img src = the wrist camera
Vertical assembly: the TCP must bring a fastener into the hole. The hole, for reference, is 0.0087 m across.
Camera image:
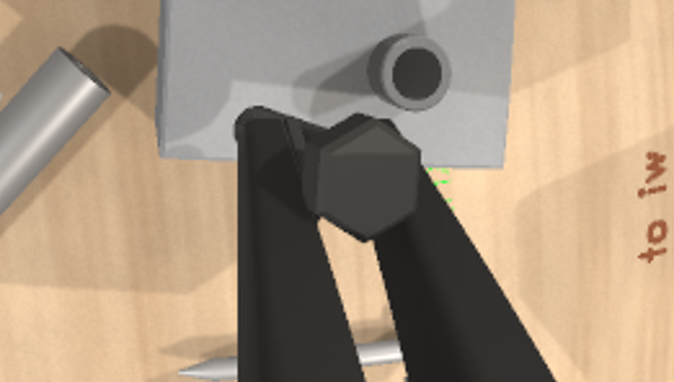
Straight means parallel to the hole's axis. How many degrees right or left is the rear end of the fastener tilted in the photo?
9° right.

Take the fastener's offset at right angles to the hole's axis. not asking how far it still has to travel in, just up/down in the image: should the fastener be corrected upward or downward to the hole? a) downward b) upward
b

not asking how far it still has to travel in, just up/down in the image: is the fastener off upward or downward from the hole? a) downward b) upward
a

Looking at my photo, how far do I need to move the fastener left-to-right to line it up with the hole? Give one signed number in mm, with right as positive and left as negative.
+26.7 mm

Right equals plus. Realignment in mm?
26.7 mm
